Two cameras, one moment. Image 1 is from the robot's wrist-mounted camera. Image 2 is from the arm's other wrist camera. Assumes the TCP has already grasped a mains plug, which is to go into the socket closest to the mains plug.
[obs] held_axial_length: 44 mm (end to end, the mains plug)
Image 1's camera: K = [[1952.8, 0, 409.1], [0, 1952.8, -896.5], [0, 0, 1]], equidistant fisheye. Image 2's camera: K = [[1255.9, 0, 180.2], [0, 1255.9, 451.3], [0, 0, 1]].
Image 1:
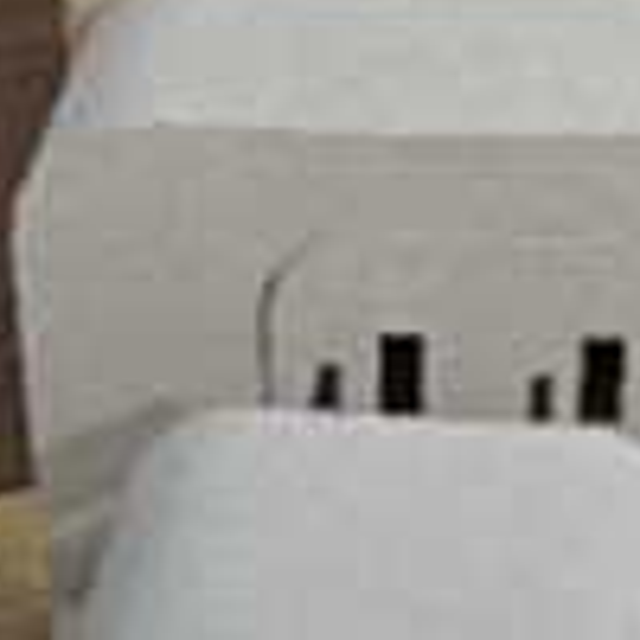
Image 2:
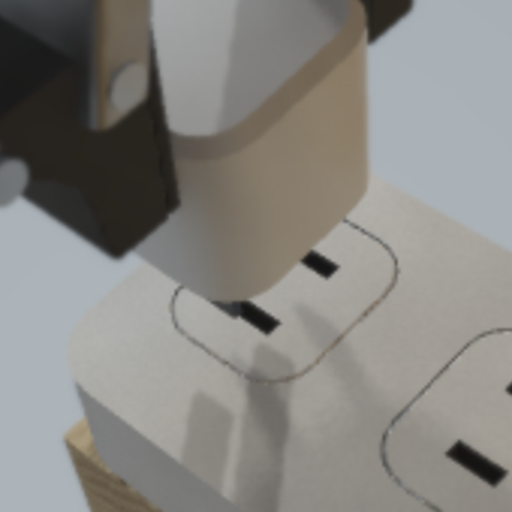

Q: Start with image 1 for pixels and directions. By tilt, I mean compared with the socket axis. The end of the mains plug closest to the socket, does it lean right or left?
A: It leans right.
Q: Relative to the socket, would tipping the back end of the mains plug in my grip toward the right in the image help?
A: Yes
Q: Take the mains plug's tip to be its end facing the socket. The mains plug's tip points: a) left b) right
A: b
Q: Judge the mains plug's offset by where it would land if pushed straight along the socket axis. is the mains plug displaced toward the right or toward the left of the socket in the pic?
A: toward the left
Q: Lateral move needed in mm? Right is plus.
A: 4.0 mm
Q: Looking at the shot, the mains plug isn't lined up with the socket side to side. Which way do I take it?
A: Right
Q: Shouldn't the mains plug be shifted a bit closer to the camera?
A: No
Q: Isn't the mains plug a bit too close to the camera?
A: Yes
